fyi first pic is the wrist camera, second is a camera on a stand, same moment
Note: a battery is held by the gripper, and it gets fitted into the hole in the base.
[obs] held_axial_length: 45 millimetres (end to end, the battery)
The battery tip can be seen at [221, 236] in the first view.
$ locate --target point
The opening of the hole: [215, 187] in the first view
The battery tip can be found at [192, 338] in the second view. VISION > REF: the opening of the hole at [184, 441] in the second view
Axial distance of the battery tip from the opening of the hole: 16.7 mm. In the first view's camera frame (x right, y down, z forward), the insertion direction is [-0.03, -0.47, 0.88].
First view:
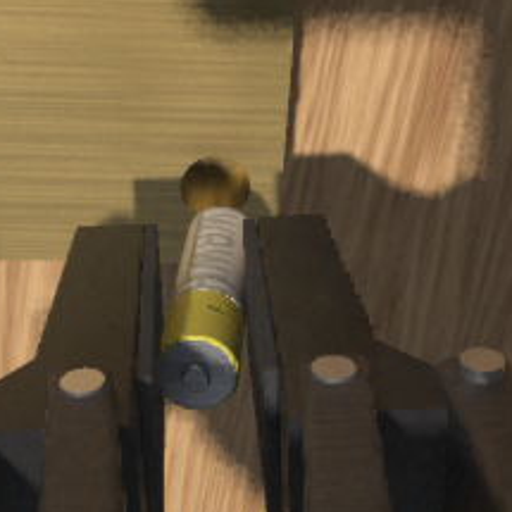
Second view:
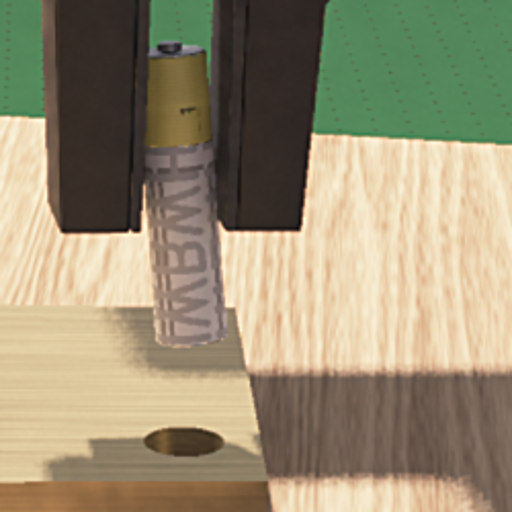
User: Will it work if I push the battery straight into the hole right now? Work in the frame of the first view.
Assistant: Not yet. Swing the battery's rear end 6 degrees right and 8 degrees away from the camera, pivoting on its tip. Then slide it straight in.
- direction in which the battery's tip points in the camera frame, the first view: [0.08, -0.36, 0.93]
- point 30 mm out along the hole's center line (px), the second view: [194, 254]
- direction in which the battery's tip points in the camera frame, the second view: [0.03, 0.98, 0.17]
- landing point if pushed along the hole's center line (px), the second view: [186, 441]
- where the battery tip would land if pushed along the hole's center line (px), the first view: [216, 188]
